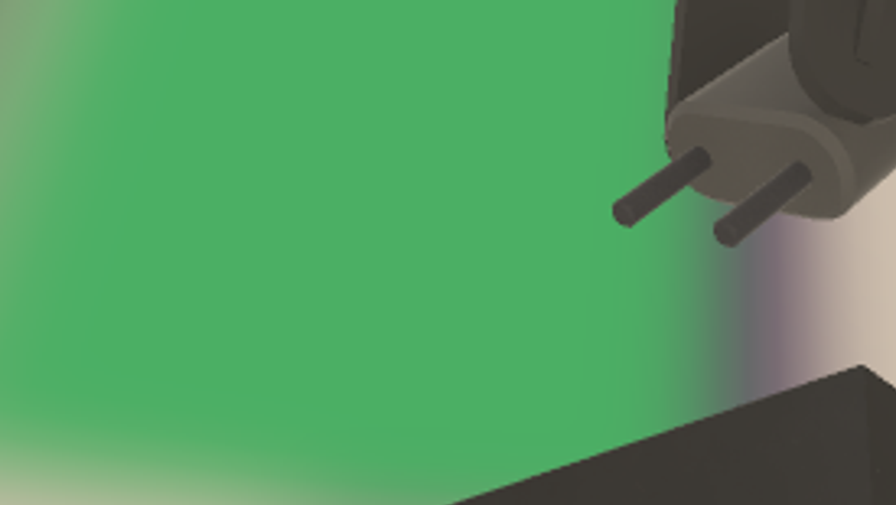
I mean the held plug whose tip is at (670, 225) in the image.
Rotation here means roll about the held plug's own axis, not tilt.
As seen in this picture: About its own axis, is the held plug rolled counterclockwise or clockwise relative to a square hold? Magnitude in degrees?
clockwise, 31 deg
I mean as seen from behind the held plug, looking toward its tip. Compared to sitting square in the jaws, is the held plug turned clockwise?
no
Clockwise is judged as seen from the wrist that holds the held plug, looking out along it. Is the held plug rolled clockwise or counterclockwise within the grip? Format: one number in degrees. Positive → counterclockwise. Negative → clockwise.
31
